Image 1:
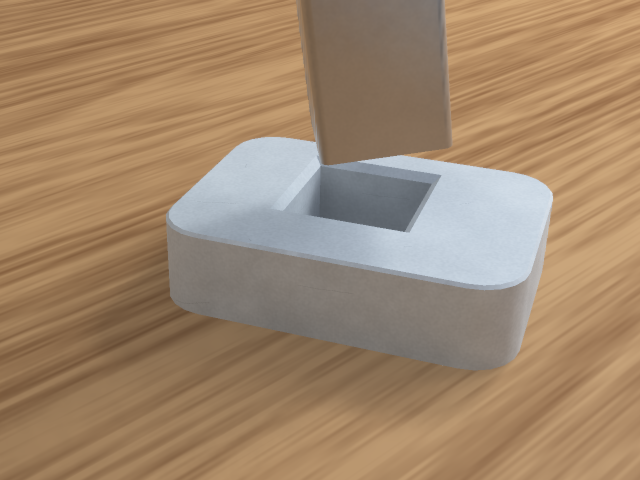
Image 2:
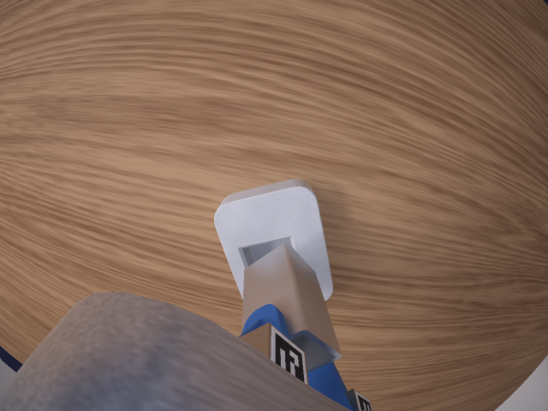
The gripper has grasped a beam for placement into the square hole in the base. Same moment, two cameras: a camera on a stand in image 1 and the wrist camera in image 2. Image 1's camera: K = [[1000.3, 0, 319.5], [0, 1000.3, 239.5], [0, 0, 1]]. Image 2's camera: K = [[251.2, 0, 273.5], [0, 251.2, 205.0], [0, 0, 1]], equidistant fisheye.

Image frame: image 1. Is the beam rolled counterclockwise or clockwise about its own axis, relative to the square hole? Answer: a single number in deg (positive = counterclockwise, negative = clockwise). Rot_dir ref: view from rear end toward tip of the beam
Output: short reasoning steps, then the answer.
Across its tip, its midline runs from (315, 140) to (441, 122)
Matched to the square hole, that would run from (318, 130) to (440, 133)
So it's rolled about 24° counterclockwise
Answer: 24
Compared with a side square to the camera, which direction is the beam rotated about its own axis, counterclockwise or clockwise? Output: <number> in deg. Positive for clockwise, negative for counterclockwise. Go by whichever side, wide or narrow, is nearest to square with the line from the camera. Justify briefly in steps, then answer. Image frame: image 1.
Across its tip, its midline runs from (315, 140) to (441, 122)
Square to the camera, that would run from (315, 138) to (442, 125)
So it's rolled about 6° counterclockwise
Answer: -6
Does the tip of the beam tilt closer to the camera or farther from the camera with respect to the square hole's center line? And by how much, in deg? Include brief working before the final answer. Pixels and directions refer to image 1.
If it were straight, the beam would be seen about 68° from end-on
It's seen about 67° from end-on
Its rear end leans 68 - 67 = 1° closer to the camera, so its tip points farther from the camera
Answer: farther, 1 degree
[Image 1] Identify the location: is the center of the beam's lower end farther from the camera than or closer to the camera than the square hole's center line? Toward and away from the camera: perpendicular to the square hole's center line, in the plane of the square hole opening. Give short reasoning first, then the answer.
Image 1: tip at (378, 131), square hole at (359, 191)
Image 2: tip at (280, 272), square hole at (271, 265)
Let g be the gap along the axis, d the offset away from image 1's camera, and s the offset to the right in image 1
s ≈ 3.9 mm
In image 1 it looks 14.2 mm out along the axis: 0.9 g + 0.43 d = 14.2
In image 2 it looks 5.0 mm across the axis (right is positive): -0.86 d - 0.51 s = 5.0
Solving: g = 19.7 mm, d = -8.1 mm
Answer: closer
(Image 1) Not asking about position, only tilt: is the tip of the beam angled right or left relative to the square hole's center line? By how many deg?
right, 8 degrees
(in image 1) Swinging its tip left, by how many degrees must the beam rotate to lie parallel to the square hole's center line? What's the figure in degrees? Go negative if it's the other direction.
8
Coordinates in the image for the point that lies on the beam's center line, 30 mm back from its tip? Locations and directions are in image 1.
(366, 6)
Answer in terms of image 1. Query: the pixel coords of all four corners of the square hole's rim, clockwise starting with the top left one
(320, 159), (432, 176), (403, 227), (280, 206)
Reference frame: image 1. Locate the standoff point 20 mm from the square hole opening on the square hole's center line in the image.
(362, 116)
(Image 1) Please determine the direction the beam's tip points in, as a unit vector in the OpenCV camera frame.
[0.11, 0.87, 0.48]
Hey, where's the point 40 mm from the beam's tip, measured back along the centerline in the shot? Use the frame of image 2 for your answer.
(289, 329)
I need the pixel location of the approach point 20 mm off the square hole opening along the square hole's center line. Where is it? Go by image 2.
(271, 283)
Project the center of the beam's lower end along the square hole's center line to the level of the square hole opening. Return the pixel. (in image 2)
(280, 255)
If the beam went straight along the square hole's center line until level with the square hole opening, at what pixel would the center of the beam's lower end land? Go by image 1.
(374, 206)
